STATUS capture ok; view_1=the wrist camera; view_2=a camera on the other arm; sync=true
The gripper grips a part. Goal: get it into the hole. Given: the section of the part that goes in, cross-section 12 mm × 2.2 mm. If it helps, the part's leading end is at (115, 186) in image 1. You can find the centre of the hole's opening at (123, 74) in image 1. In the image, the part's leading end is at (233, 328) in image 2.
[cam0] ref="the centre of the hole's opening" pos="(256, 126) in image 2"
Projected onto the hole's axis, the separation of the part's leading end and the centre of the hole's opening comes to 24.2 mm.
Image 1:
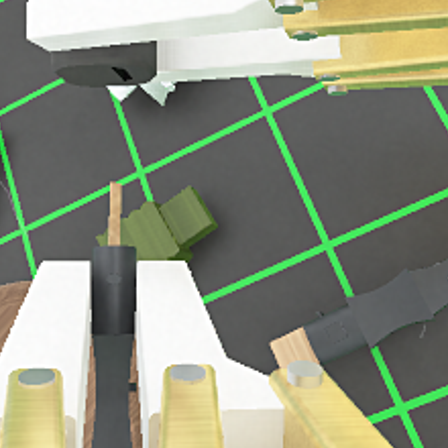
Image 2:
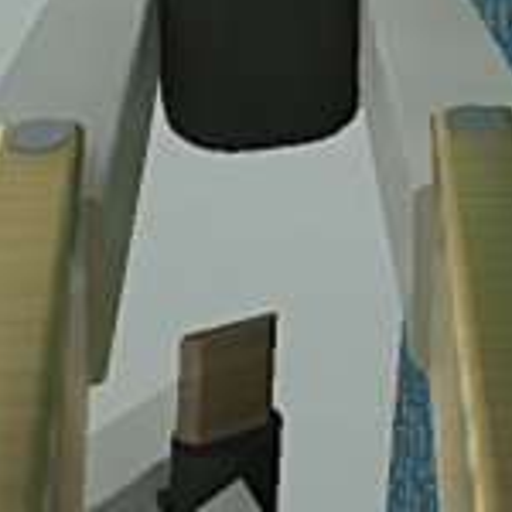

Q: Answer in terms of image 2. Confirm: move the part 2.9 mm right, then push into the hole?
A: No. Tilt the part's rear end 4 degrees right, pivoting on its tip. Turn it 13 degrees counterclockwise, as seen from its rear end. Then make that move, and push it straight in.
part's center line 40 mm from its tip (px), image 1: (112, 397)
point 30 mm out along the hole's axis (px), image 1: (122, 216)
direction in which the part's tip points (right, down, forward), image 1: [-0.01, -0.96, 0.27]
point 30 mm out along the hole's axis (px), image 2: (259, 375)
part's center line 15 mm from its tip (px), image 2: (226, 451)
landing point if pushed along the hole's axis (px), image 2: (230, 126)
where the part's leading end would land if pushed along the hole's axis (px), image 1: (116, 71)
